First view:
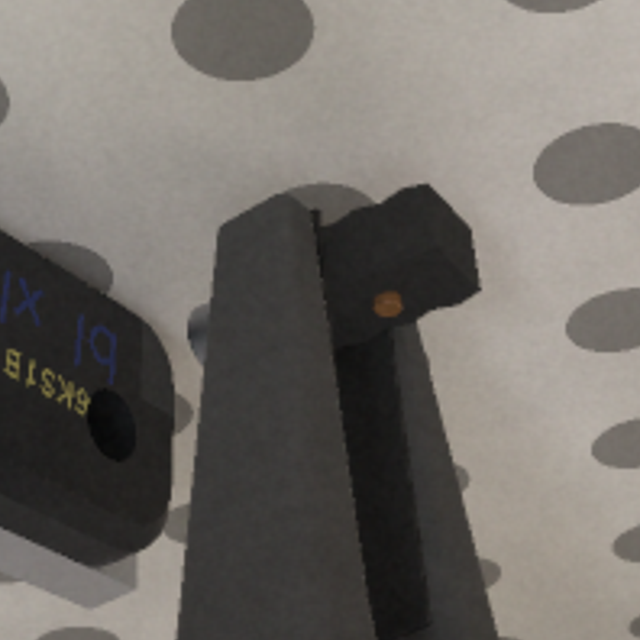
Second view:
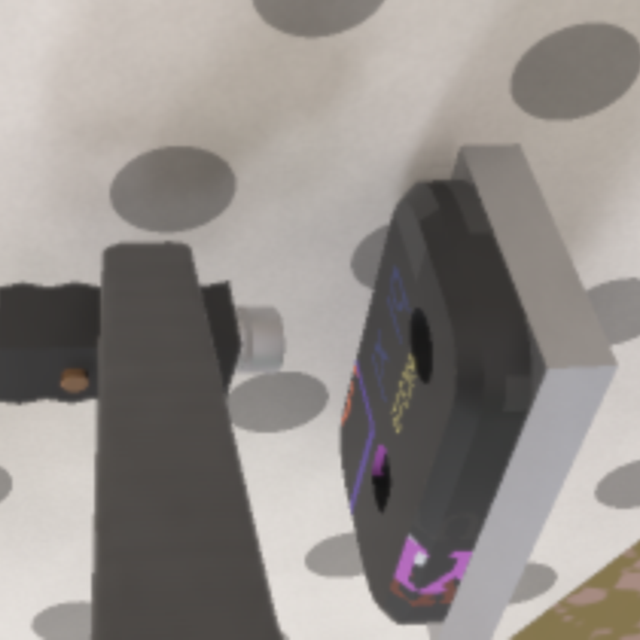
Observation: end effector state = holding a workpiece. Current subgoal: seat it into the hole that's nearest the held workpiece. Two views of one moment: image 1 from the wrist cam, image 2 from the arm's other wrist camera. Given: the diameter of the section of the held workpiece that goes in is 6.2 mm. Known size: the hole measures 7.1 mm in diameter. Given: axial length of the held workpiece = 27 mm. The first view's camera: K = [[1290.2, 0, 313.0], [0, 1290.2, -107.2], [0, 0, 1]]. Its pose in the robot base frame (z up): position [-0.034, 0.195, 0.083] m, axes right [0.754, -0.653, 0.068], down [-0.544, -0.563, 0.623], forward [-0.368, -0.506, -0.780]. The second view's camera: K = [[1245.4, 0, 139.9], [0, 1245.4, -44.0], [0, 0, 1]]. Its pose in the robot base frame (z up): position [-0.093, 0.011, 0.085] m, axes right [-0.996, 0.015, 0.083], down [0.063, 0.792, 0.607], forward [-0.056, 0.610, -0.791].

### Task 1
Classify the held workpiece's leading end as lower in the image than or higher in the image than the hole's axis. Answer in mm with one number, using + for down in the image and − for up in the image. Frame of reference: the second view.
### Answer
-1.1

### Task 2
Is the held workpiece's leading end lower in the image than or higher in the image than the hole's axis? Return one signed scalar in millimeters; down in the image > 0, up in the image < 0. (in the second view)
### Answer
-1.1

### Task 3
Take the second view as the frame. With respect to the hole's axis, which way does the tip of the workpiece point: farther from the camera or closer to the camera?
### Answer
farther

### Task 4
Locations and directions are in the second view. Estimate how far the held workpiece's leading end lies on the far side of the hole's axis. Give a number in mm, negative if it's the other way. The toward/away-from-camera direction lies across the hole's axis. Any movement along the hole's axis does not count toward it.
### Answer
+2.9

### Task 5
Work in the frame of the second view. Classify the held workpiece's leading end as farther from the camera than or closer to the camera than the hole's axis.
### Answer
farther

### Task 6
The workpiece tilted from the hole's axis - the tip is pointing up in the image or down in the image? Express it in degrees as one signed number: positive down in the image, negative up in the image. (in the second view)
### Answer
+1
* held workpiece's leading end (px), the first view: (205, 339)
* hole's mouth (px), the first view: (112, 424)
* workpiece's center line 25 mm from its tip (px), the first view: (432, 245)
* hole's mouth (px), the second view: (421, 345)
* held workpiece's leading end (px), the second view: (276, 339)
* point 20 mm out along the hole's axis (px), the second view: (214, 354)
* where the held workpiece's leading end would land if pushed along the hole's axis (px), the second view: (411, 333)
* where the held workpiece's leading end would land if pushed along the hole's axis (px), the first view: (101, 393)

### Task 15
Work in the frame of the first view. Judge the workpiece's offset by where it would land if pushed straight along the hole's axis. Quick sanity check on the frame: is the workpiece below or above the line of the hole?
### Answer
Above

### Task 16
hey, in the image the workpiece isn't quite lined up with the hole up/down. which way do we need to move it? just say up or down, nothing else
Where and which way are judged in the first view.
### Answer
down

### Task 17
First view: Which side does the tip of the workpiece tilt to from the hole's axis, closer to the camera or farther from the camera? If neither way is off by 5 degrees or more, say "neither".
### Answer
neither

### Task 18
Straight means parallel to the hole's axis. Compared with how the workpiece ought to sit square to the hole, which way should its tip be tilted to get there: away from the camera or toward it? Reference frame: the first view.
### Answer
Away from the camera

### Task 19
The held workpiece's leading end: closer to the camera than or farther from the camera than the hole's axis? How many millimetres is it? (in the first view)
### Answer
farther, 0.3 mm
